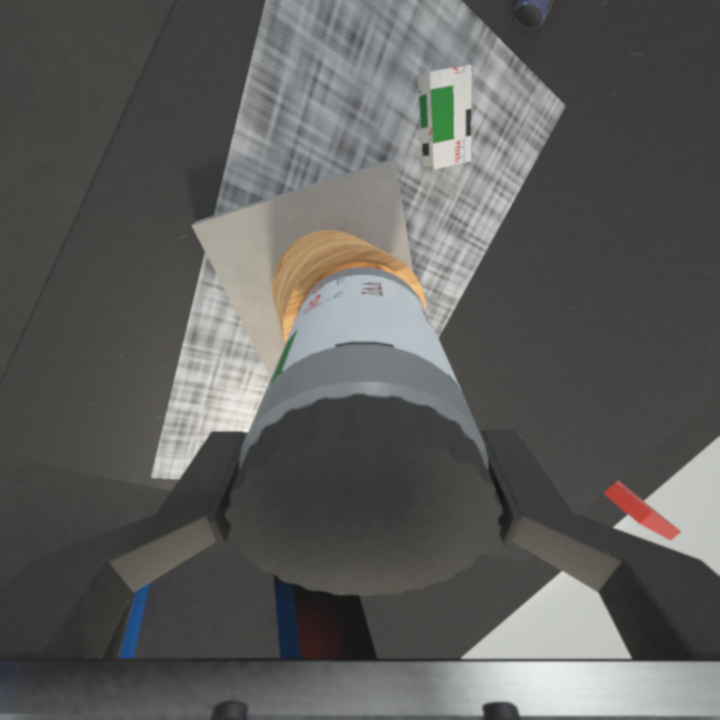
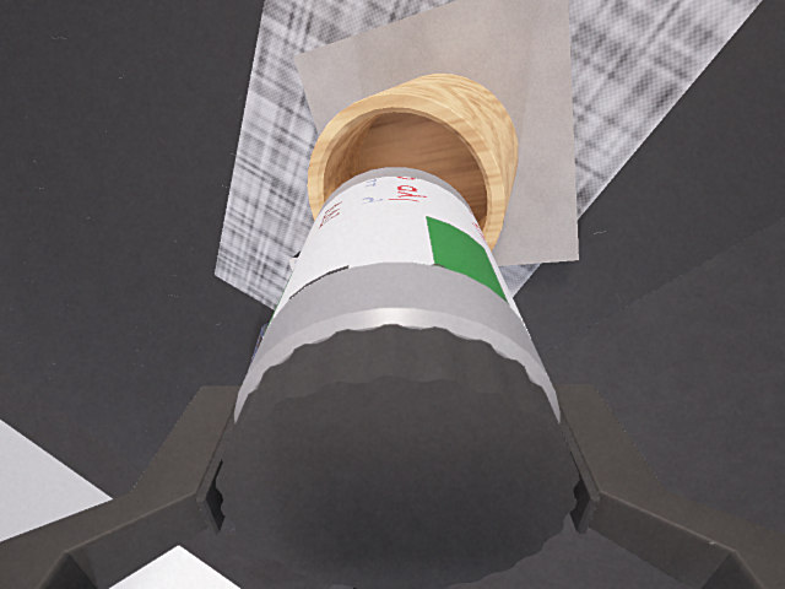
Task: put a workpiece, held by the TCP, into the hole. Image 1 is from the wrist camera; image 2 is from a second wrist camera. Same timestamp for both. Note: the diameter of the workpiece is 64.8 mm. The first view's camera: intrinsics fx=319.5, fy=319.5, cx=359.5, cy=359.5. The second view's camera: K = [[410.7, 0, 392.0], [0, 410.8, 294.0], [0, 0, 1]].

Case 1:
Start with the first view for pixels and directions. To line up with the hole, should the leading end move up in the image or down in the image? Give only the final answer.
Down

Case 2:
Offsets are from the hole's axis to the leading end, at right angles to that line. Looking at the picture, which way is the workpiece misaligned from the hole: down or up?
Up

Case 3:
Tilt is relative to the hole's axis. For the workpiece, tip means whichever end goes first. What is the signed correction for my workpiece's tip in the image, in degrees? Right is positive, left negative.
-18.2°

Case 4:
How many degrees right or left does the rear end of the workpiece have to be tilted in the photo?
18.2° right.

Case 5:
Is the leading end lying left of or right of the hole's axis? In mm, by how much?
5.8 mm left

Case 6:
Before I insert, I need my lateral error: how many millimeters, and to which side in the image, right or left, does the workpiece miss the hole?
5.8 mm, left

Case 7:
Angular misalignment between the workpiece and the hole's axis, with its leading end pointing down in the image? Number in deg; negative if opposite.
-1.8

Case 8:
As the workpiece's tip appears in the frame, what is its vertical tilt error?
Tip tilted up
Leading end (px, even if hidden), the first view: [362, 330]
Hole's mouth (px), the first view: [359, 327]
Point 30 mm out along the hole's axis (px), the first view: [377, 350]
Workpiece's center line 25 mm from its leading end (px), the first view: [362, 355]
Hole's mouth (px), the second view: [399, 206]
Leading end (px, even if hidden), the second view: [395, 249]
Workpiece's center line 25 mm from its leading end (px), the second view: [395, 281]
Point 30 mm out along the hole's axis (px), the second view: [374, 234]
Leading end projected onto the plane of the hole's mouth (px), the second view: [411, 226]
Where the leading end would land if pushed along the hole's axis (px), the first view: [349, 314]

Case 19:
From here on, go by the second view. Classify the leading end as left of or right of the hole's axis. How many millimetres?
5.8 mm right

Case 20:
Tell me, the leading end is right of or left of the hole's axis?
Right
